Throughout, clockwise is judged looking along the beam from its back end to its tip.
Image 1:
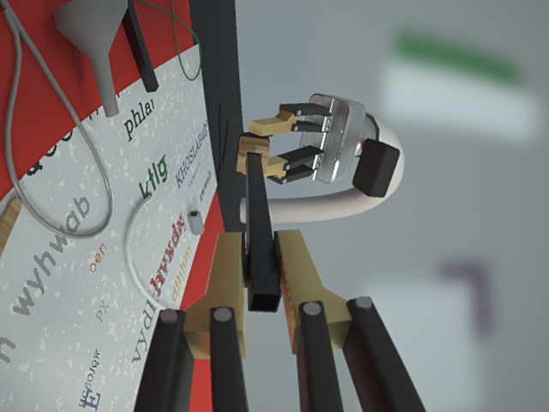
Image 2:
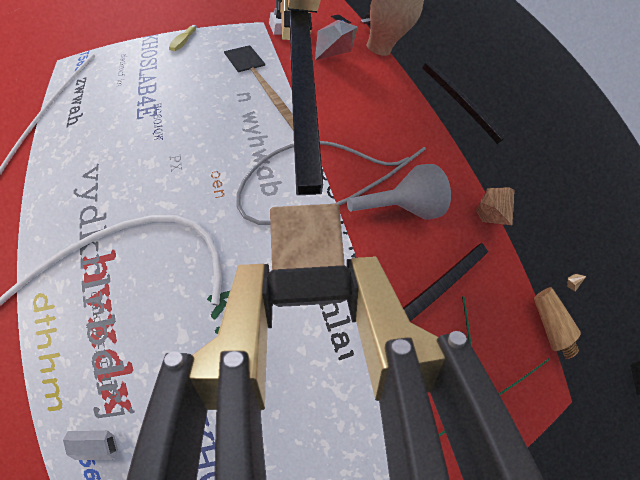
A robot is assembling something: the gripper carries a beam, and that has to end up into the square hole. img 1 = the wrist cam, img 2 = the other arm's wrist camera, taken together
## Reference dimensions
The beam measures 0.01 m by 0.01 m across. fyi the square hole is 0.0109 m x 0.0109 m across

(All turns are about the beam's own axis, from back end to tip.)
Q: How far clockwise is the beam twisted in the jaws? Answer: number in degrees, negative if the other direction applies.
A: 9.9
